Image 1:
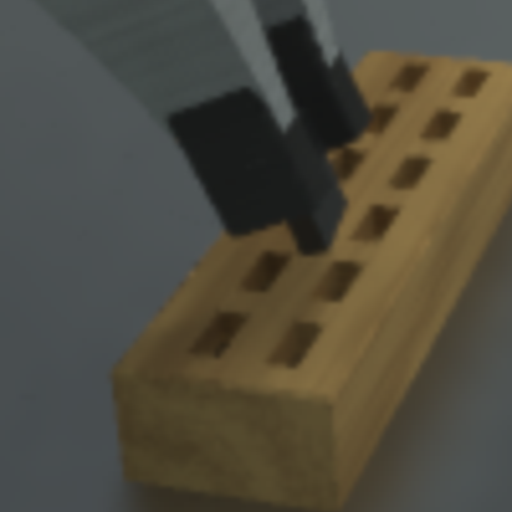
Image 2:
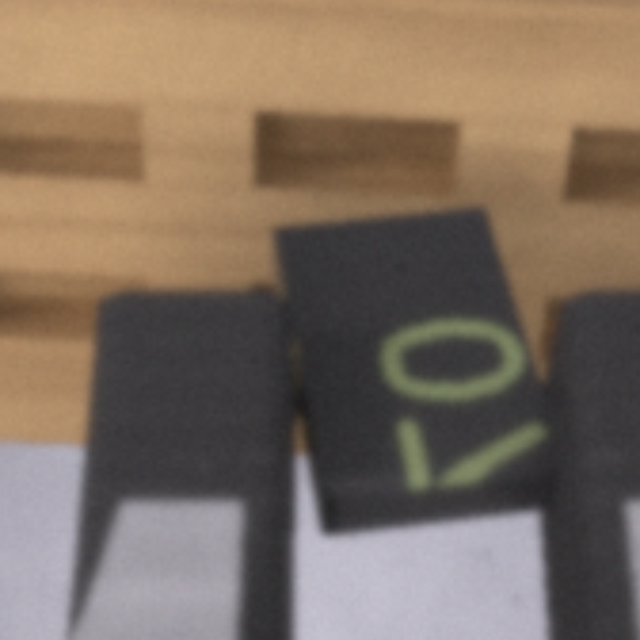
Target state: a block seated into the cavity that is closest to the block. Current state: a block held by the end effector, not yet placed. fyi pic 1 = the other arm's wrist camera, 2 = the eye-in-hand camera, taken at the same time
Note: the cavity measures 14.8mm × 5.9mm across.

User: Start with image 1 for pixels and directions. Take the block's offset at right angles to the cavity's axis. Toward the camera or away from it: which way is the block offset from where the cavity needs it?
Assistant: Toward

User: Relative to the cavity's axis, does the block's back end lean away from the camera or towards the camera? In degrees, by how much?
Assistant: towards, 5°

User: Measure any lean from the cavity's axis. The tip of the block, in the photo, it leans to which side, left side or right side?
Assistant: right

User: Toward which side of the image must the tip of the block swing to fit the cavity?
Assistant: Left

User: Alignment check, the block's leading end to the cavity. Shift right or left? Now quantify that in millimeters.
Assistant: right, 1.5 mm

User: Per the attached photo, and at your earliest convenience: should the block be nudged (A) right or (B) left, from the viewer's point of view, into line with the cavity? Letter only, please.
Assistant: A

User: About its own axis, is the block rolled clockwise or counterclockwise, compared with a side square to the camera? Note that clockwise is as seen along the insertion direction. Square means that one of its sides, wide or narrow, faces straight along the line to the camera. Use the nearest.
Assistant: clockwise
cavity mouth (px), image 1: (337, 280)
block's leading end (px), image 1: (326, 233)
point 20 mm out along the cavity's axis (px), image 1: (332, 179)
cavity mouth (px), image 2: (355, 154)
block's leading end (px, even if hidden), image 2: (375, 237)
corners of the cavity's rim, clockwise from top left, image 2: (253, 110), (462, 121), (454, 197), (252, 187)
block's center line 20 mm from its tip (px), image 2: (435, 473)
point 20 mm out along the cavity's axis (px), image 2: (356, 297)
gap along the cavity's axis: 10.2 mm
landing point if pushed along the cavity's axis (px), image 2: (373, 170)
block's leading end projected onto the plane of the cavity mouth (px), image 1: (329, 283)

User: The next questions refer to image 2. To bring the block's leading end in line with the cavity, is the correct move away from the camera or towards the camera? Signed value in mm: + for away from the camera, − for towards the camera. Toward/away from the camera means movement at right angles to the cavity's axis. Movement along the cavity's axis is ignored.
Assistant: -1.2

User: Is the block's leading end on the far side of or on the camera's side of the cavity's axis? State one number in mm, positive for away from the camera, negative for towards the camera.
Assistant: 1.2
